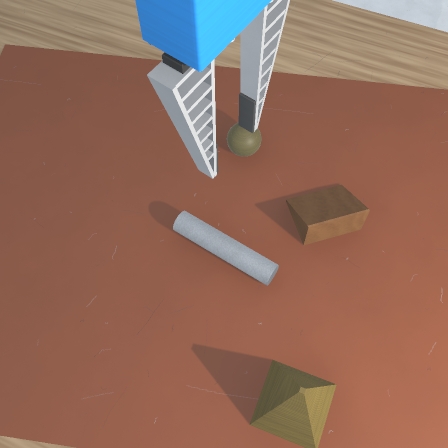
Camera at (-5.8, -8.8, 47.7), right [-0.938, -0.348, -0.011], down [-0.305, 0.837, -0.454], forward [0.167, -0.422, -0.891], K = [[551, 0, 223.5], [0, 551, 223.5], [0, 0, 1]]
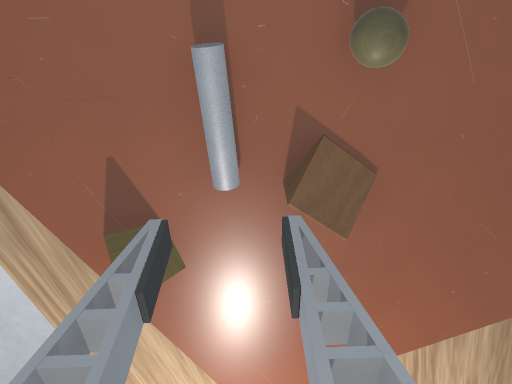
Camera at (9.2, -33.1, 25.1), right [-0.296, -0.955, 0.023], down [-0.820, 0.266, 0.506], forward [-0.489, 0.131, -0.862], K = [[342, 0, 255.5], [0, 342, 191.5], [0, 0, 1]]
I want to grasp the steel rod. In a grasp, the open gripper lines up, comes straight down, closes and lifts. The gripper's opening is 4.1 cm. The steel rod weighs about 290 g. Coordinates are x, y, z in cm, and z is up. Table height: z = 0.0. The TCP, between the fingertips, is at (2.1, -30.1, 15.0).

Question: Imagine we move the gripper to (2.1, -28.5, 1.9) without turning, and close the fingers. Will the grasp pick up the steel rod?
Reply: No
